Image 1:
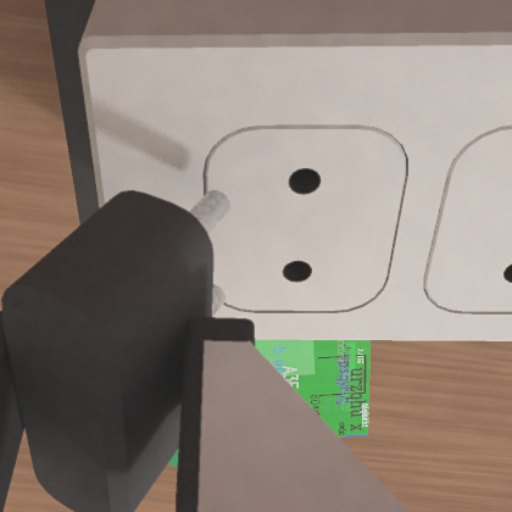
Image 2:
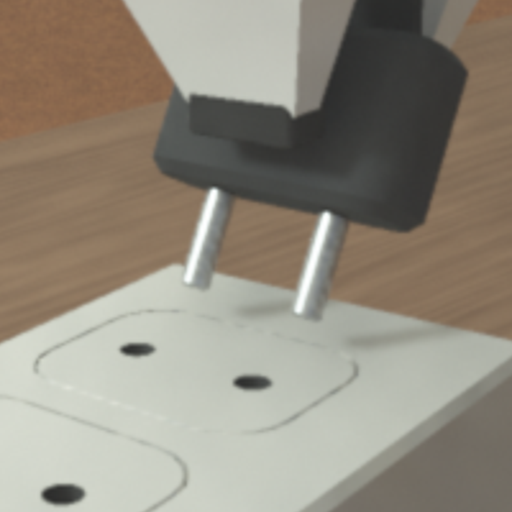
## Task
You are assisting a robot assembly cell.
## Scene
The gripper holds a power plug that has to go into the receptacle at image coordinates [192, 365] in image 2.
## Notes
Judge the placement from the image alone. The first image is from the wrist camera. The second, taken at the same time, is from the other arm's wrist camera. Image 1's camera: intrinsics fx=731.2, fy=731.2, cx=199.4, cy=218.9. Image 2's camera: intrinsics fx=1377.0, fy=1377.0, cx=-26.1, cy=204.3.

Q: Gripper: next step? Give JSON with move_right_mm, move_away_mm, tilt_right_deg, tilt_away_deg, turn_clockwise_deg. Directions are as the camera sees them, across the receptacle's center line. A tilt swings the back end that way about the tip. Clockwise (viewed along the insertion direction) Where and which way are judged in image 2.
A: {"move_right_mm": -7.6, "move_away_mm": -11.3, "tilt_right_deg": -17, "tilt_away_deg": -23, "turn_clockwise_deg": -2}

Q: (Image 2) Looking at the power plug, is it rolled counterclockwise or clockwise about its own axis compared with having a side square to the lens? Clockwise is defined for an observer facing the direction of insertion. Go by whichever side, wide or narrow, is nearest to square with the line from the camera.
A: clockwise
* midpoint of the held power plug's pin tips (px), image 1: (217, 248)
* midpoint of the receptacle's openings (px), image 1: (300, 228)
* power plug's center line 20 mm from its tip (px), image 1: (149, 327)
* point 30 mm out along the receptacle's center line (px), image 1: (318, 372)
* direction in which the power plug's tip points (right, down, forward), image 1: [0.50, -0.52, 0.69]
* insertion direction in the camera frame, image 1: [0.03, -0.62, 0.78]
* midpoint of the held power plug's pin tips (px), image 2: (247, 303)
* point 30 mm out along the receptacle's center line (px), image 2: (187, 151)
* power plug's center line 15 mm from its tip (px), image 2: (277, 201)
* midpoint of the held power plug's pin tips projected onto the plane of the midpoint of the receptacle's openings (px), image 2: (247, 333)
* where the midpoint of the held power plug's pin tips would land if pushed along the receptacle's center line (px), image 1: (217, 230)

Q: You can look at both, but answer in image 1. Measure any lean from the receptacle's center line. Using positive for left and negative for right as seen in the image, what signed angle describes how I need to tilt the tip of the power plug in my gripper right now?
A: 28°

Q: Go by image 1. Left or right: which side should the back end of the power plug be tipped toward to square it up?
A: Right
